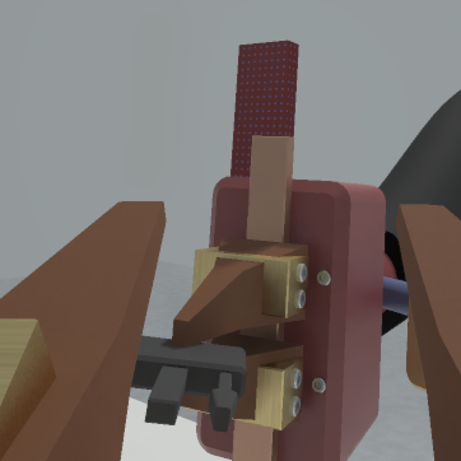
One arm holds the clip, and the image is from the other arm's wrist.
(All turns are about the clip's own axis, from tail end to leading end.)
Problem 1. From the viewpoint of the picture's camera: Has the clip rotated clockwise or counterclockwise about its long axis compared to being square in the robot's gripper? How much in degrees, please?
Clockwise, 5°
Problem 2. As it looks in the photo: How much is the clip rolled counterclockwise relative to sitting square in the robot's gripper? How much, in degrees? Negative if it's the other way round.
-5
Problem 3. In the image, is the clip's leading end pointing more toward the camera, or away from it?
Toward
